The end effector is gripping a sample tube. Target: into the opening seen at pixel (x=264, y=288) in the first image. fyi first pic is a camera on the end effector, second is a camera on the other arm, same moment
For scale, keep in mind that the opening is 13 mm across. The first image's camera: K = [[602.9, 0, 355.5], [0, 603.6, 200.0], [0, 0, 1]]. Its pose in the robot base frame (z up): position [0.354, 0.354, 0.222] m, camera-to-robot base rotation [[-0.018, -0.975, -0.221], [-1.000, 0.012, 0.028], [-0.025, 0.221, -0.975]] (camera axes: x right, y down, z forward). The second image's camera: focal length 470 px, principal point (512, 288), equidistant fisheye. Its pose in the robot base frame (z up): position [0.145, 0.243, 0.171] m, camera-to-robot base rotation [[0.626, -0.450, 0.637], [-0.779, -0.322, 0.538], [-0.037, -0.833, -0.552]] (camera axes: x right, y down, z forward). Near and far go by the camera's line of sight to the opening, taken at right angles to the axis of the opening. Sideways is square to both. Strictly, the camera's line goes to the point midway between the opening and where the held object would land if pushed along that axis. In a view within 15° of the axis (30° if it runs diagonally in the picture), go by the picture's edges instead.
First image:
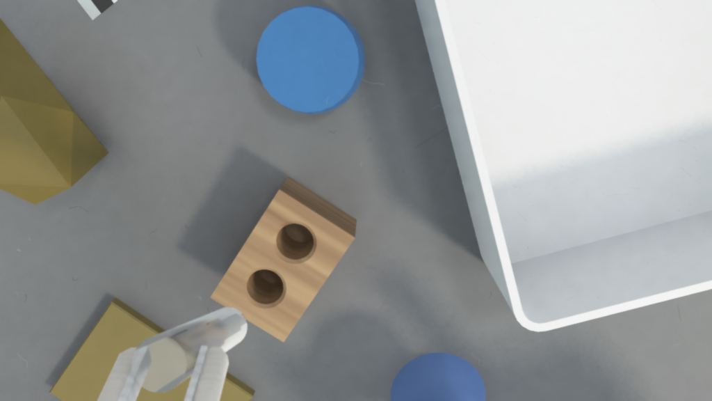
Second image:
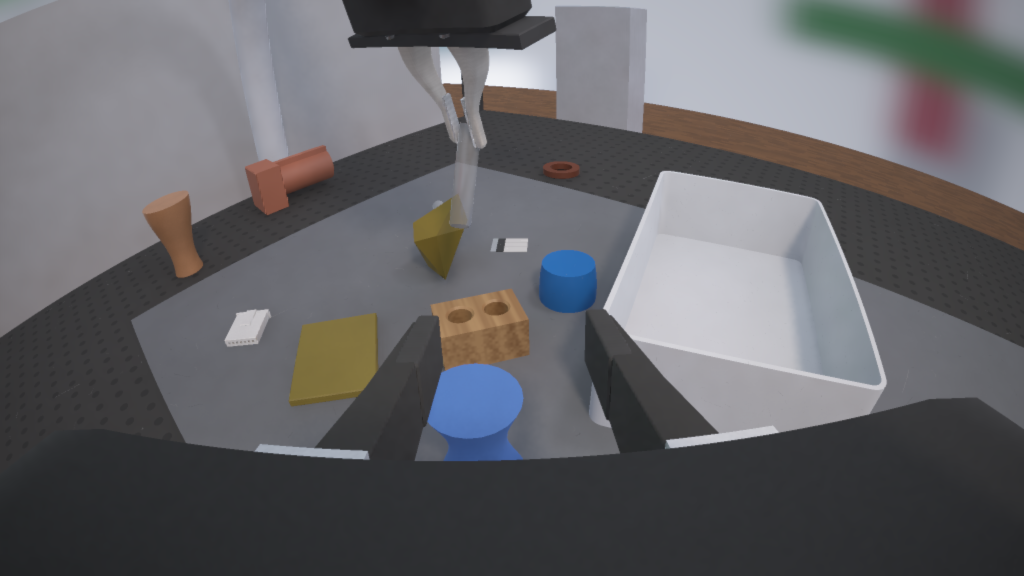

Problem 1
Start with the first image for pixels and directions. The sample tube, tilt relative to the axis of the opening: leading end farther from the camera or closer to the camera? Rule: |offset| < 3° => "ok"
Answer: farther
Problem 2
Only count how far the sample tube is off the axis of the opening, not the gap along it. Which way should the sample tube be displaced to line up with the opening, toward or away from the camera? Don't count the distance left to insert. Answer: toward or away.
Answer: away
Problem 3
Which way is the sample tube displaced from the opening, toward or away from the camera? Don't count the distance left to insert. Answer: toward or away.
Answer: toward
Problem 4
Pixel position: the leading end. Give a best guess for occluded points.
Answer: (228, 326)
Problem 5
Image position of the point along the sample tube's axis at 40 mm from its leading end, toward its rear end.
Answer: (176, 354)
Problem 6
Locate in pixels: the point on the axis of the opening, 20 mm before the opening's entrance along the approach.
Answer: (253, 311)
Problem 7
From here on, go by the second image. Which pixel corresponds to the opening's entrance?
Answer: (459, 314)
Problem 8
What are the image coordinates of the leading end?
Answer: (460, 226)
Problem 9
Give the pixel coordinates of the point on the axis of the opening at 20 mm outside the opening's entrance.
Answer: (455, 282)
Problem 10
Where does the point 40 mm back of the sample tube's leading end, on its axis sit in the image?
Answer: (468, 143)
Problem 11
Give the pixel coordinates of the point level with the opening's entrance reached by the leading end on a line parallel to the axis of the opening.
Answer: (468, 306)
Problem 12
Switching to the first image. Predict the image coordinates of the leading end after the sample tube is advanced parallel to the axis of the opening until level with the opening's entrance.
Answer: (260, 267)
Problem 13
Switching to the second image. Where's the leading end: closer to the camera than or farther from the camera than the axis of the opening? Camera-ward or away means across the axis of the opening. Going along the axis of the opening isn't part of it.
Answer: farther
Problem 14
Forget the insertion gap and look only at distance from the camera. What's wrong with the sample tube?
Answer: Too far from the camera.
